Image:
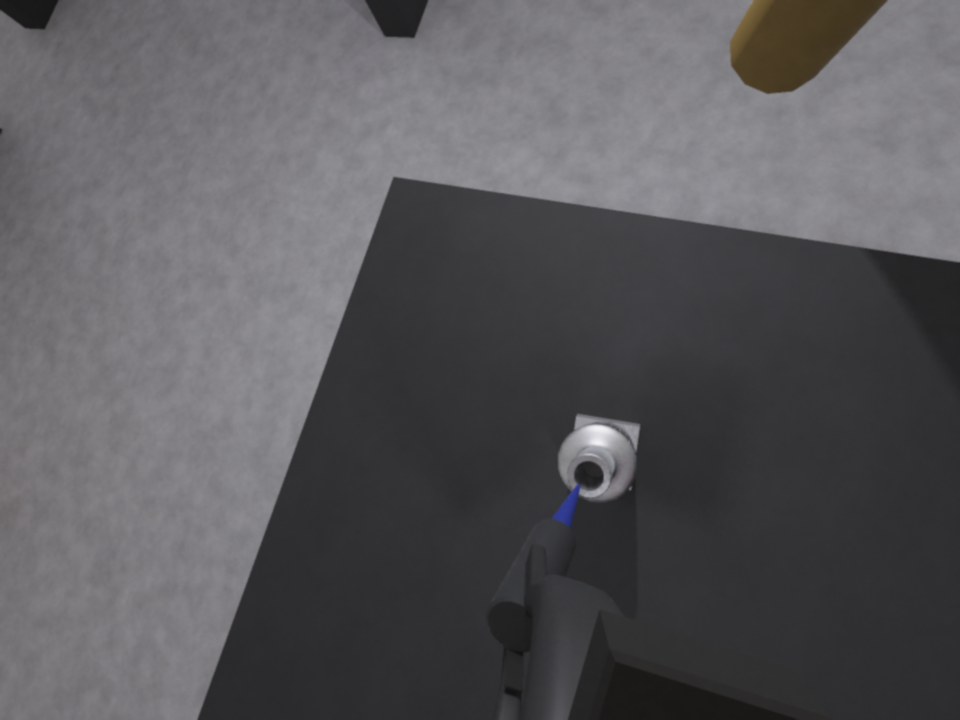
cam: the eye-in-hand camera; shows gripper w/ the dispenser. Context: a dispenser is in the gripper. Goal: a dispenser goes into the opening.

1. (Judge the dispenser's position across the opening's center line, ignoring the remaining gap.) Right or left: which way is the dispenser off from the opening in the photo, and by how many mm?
Left, 4.2 mm
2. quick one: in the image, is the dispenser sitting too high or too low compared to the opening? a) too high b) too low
b
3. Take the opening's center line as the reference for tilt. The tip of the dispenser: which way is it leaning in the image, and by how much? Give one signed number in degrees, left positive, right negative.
-4.9°
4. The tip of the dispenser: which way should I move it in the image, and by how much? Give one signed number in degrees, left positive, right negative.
4.9°
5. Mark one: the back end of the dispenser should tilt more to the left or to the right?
right
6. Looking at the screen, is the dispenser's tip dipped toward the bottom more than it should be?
No
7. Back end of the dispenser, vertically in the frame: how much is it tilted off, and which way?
13.7°, down
